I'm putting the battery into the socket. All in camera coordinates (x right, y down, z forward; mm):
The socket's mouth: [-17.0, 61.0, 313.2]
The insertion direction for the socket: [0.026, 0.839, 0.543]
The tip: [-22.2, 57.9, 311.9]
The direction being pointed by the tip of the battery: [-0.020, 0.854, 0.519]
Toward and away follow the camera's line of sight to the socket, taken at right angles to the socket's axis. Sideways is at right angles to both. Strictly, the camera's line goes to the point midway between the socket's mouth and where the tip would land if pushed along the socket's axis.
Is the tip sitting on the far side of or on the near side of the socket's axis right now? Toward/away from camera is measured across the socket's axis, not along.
far side

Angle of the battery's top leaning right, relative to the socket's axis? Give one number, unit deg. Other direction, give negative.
3

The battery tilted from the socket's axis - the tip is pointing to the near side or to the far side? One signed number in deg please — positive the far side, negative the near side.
-1

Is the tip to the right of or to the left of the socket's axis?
left
